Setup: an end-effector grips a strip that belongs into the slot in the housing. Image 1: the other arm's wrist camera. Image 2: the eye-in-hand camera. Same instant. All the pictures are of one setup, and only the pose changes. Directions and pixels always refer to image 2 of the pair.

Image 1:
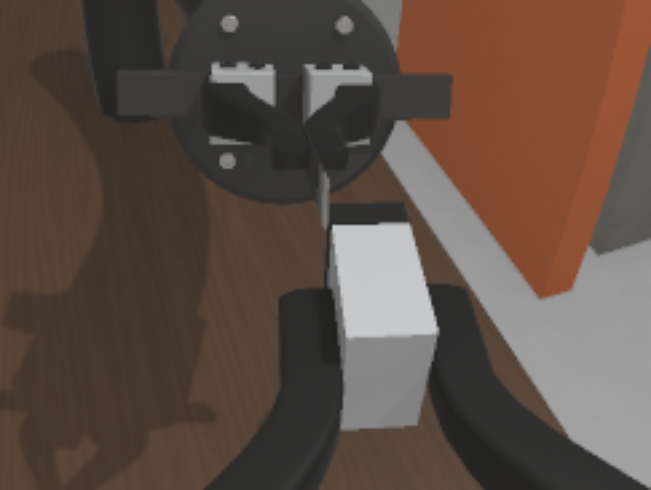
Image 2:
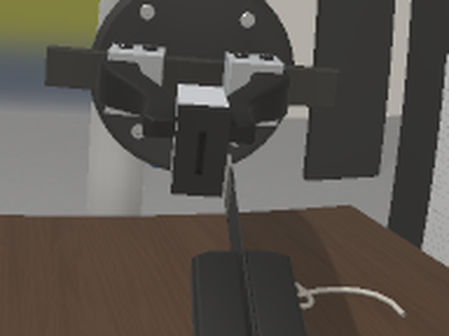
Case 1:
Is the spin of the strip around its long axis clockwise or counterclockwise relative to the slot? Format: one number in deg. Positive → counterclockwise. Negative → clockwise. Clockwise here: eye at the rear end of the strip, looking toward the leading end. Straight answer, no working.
1

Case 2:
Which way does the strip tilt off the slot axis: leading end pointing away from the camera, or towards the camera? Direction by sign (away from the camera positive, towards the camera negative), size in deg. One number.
-17

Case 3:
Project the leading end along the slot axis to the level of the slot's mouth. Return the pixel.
(222, 153)

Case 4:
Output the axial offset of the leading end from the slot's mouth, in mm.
12.4 mm

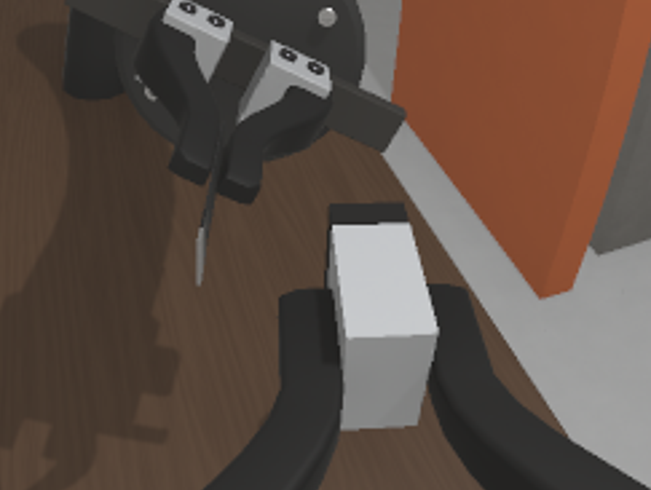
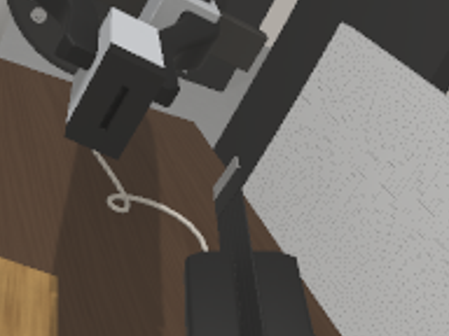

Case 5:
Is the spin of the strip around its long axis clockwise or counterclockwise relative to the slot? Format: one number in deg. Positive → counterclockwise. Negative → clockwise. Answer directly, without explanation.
2

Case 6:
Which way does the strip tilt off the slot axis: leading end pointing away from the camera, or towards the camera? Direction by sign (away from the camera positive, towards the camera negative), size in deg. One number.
-3

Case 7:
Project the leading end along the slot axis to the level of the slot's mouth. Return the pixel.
(224, 171)

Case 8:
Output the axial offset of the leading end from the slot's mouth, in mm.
0.6 mm

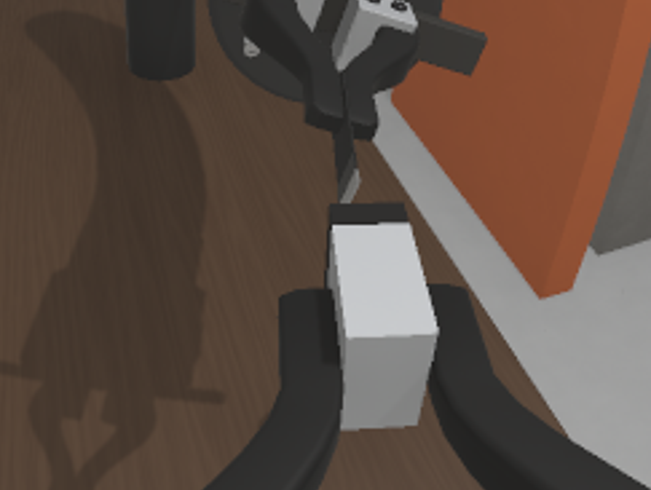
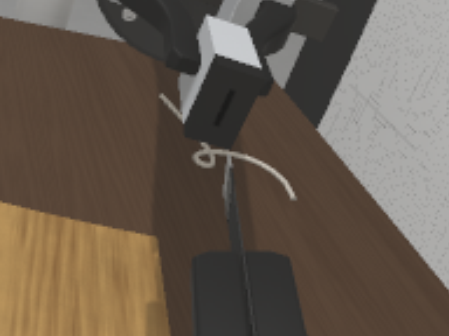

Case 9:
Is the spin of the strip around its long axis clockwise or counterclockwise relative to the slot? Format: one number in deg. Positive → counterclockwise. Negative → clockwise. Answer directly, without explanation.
17

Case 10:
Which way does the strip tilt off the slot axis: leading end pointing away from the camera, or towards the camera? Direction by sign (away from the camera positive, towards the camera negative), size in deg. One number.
1

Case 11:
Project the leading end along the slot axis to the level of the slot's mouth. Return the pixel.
(217, 121)

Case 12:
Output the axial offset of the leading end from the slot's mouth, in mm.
18.7 mm

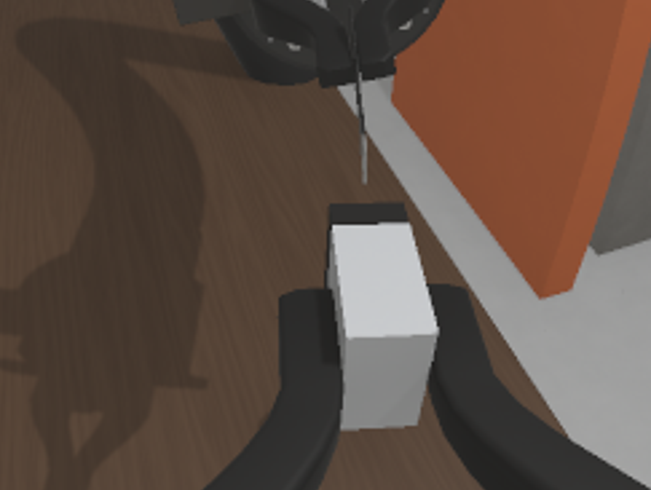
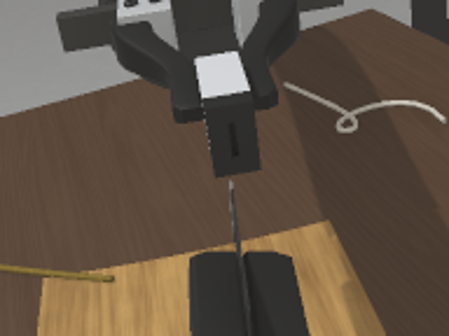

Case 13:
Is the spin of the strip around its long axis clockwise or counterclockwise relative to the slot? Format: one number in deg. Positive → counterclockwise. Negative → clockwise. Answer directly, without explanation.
-4

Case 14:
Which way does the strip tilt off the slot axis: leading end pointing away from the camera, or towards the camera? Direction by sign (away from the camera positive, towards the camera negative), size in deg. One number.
14

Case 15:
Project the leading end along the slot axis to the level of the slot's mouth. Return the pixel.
(219, 140)

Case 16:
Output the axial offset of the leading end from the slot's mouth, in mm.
22.7 mm

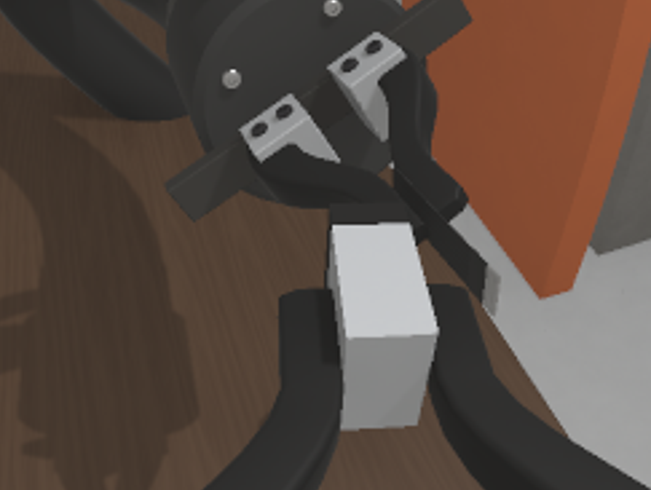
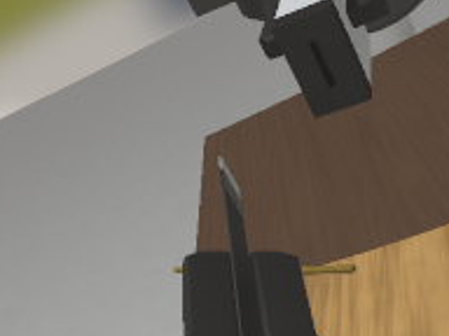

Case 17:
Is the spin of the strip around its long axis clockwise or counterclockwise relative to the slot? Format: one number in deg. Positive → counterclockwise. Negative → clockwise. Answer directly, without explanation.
-2

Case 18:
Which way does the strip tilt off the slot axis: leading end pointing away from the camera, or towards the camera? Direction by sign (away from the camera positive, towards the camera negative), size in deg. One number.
3

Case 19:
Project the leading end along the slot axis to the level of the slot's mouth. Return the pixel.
(231, 165)

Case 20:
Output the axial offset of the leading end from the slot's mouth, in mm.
2.4 mm
